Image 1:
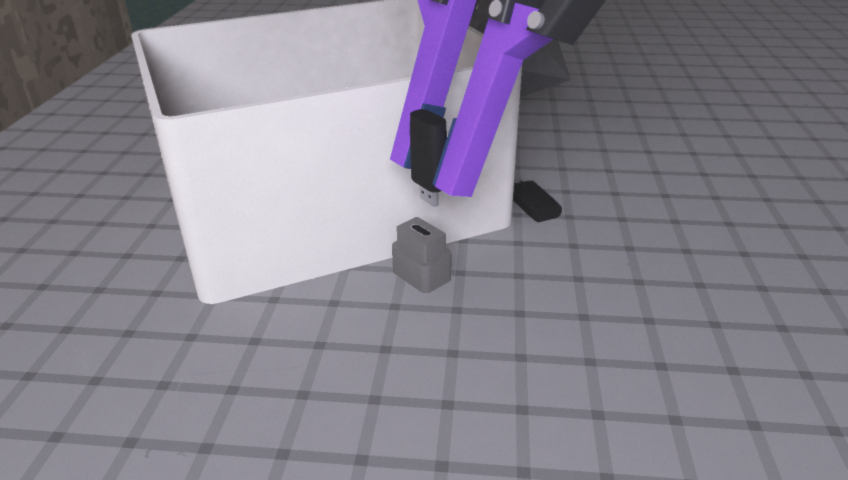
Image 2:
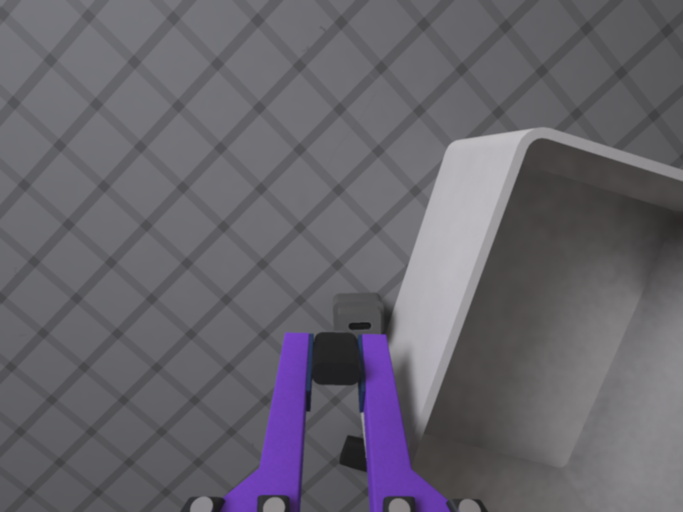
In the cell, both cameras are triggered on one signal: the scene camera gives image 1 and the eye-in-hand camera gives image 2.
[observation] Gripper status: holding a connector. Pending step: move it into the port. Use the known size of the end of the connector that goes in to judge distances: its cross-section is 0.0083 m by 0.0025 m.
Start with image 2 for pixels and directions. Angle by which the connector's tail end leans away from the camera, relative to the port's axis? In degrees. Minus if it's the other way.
-1
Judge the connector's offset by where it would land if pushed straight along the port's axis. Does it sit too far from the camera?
No.
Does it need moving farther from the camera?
Yes.
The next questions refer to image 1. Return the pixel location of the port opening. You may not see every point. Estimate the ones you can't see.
[421, 230]
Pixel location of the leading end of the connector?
[429, 201]
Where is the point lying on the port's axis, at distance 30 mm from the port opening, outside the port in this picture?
[419, 154]
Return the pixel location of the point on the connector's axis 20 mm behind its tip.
[428, 147]
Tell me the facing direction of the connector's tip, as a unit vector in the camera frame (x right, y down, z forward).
[0.02, 0.83, 0.56]
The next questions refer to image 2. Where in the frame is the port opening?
[359, 326]
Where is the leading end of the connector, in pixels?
[335, 333]
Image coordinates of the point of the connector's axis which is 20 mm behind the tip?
[335, 358]
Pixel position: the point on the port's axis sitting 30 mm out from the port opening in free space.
[365, 360]
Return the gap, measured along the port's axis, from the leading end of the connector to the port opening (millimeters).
18
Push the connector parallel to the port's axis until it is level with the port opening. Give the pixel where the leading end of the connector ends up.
[335, 316]
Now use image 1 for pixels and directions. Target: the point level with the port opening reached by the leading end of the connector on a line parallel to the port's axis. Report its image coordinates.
[429, 245]
